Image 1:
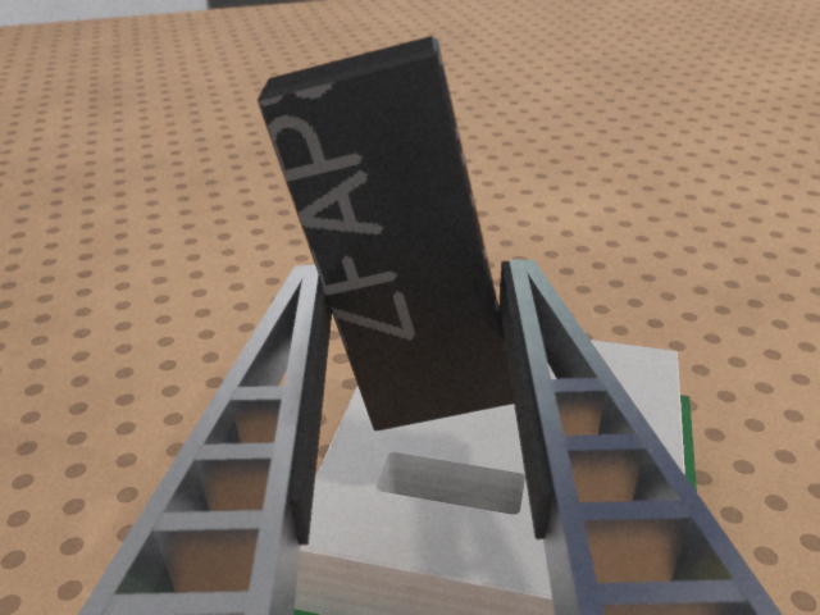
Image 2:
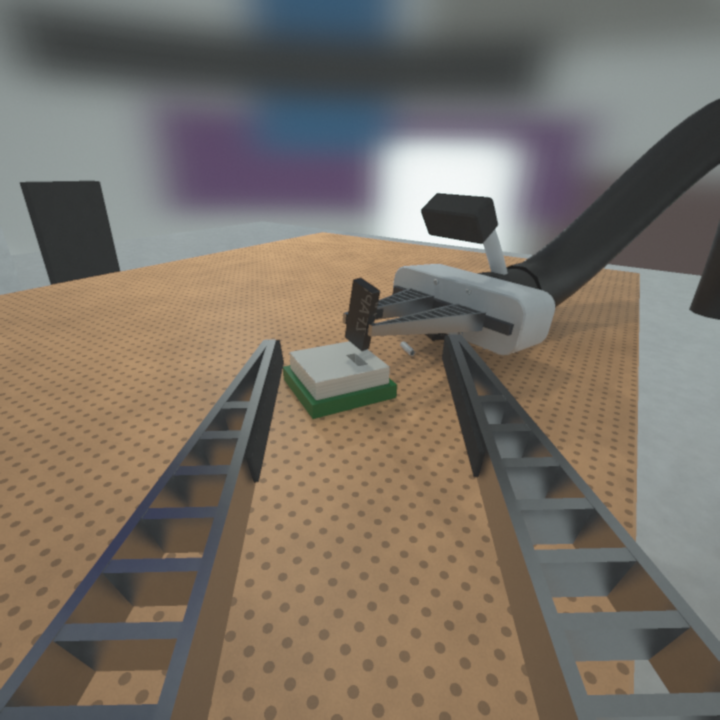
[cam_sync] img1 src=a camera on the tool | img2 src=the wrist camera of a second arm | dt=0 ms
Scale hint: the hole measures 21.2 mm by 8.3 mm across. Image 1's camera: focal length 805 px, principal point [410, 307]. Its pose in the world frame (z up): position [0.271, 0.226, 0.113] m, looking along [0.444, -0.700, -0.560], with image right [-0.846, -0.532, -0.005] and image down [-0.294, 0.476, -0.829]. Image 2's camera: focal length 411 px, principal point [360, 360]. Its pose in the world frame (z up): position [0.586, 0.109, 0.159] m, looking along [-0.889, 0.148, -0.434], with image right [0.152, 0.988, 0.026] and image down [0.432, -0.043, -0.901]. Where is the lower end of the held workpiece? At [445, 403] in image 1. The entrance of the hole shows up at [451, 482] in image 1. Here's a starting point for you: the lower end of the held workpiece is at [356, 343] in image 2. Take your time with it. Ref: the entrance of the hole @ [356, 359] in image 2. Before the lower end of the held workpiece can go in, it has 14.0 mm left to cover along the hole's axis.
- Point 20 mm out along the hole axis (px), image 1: [454, 376]
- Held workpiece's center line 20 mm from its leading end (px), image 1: [410, 282]
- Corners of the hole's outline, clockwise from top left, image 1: [389, 451], [526, 473], [519, 515], [374, 490]
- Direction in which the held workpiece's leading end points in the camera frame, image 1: [0.24, 0.83, 0.50]
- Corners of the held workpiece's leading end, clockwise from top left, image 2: [345, 337], [351, 335], [368, 349], [361, 351]
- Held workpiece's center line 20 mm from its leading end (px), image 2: [360, 320]
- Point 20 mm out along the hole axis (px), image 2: [357, 334]
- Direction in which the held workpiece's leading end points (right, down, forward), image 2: [-0.14, 0.78, 0.61]
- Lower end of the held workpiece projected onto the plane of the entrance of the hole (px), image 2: [356, 360]
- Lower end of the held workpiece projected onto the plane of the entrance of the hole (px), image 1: [443, 474]
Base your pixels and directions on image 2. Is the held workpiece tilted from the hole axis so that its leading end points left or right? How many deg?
Left, 7°
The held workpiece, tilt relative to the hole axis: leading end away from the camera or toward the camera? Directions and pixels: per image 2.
Away
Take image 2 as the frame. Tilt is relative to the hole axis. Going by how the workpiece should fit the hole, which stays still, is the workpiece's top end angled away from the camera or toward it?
The top end is angled 13 degrees toward the camera.
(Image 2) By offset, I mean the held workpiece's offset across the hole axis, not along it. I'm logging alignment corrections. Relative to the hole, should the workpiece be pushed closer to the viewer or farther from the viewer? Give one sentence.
It should be pushed farther from the viewer.
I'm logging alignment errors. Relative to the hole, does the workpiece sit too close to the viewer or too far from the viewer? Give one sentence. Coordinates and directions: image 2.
It sits too close to the viewer.
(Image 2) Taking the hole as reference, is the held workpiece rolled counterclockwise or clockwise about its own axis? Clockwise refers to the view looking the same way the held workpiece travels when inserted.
Counterclockwise
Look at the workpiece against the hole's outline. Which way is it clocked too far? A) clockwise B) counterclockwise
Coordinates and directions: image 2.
B
